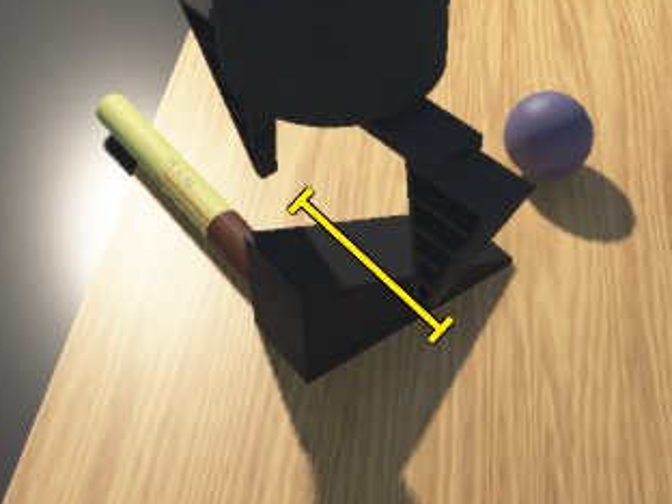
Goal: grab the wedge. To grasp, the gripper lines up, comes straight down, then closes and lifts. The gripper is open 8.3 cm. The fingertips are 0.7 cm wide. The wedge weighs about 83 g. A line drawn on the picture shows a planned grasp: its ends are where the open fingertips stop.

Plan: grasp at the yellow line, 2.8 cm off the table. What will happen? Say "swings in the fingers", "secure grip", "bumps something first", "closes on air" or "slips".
secure grip
